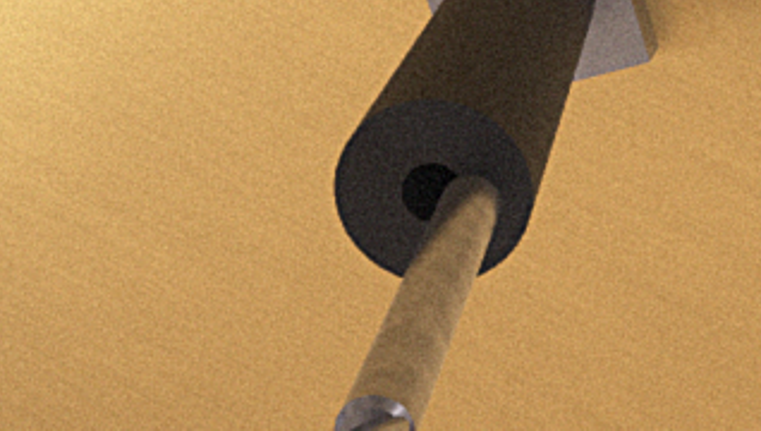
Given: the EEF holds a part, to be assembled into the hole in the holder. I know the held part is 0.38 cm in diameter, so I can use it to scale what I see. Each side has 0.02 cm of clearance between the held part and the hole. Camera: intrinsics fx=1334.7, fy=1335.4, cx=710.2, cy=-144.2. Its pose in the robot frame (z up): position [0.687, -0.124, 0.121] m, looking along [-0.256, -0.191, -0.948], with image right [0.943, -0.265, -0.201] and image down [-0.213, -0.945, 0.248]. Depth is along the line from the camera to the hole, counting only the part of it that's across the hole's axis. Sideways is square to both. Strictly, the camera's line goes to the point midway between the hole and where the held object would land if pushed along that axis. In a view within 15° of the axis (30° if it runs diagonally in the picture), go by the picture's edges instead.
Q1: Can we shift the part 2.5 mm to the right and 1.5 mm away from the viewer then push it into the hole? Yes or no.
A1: No. That move goes the wrong way. Shift the part 2.5 mm to the left and 1.5 mm away from the viewer. Then guide it straight in.
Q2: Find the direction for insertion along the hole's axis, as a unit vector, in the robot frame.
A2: [-0.20, 0.00, -0.98]
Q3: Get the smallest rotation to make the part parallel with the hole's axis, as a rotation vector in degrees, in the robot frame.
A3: [1, 0, 0]
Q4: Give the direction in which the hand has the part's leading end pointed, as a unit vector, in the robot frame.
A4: [-0.20, -0.01, -0.98]
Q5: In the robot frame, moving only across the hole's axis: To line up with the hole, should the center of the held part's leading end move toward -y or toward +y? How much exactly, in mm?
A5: +y, 0.4 mm
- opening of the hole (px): (433, 193)
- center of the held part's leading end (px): (472, 200)
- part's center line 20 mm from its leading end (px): (396, 380)
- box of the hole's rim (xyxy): [401, 163, 465, 222]
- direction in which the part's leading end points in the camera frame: [0.01, -0.19, 0.98]
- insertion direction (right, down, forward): [0.01, -0.20, 0.98]
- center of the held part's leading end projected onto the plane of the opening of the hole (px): (477, 188)
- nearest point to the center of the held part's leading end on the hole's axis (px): (427, 205)
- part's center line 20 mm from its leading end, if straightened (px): (397, 384)
